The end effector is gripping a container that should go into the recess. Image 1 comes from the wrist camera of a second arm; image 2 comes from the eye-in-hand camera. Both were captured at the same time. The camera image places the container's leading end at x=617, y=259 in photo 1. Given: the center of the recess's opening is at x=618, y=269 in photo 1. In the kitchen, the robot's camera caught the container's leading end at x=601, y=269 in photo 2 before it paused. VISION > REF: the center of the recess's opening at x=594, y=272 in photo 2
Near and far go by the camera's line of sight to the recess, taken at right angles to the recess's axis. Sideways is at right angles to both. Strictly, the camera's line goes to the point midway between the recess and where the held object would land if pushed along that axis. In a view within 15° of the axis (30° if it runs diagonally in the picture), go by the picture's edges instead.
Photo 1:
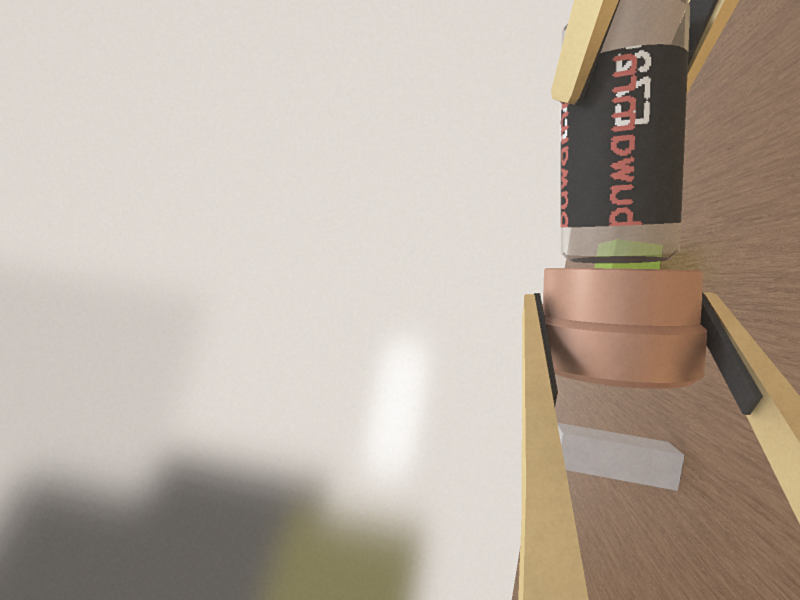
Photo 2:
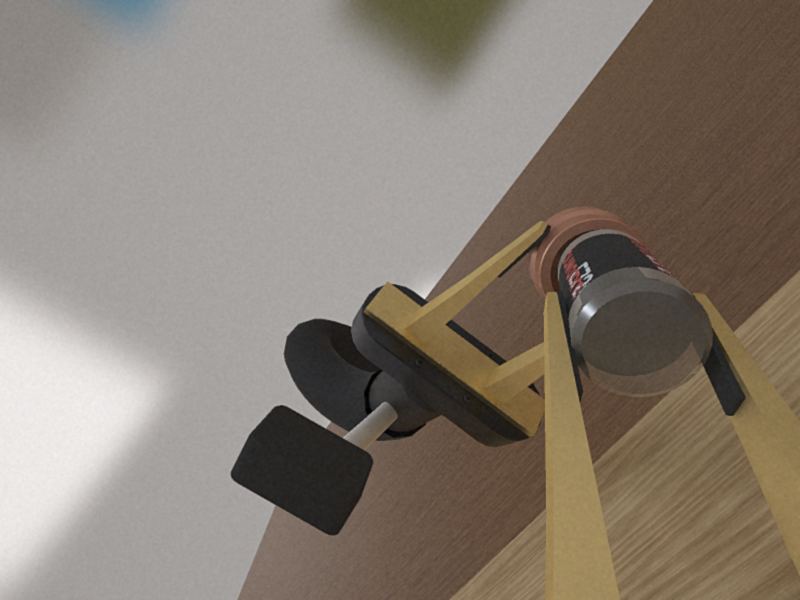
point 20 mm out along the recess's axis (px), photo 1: x=622, y=193
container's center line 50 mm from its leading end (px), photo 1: x=621, y=63
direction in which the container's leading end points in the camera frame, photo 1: [0.05, 0.99, 0.15]
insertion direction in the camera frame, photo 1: [-0.02, 1.00, 0.06]
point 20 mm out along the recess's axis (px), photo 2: x=610, y=287
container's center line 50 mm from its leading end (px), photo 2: x=631, y=325
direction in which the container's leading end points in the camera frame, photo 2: [0.25, -0.33, 0.91]
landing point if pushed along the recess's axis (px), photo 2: x=599, y=268
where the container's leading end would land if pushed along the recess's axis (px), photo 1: x=616, y=269
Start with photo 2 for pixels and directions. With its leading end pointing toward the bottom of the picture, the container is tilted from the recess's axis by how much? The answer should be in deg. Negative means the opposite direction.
-2.8
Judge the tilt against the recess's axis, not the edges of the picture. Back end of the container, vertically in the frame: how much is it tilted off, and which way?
2.8°, down
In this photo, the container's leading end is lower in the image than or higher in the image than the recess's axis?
higher
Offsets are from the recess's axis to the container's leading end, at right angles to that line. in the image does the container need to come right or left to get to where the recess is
left
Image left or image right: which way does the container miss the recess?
Image right
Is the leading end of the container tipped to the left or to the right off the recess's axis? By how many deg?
right, 5.9 degrees
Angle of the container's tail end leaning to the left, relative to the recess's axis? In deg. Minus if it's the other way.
5.9
